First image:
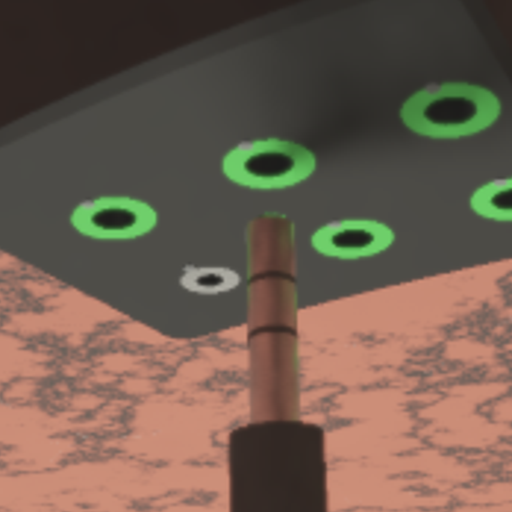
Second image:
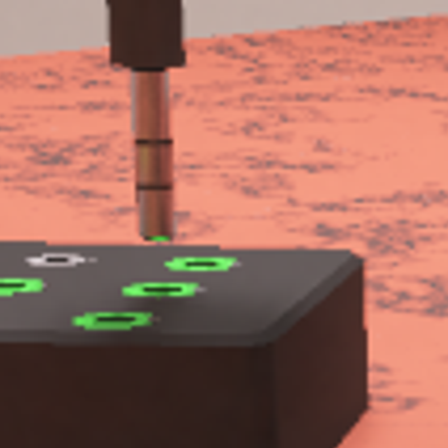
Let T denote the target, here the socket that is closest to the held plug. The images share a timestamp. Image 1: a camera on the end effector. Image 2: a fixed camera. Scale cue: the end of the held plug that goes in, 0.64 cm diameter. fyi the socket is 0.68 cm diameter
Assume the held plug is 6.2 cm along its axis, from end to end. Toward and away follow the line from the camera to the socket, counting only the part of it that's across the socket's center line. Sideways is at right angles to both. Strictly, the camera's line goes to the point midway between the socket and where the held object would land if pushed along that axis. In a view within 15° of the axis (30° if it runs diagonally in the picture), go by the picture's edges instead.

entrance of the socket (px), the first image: (269, 164)
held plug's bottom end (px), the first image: (270, 221)
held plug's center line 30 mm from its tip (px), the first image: (276, 435)
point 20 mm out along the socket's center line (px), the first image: (271, 295)
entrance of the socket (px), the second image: (161, 290)
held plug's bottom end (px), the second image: (158, 239)
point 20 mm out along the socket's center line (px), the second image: (154, 176)
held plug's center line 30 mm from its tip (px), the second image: (148, 64)
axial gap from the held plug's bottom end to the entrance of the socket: 9.0 mm
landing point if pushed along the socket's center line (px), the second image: (160, 290)
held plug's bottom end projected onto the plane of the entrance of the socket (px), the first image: (269, 164)
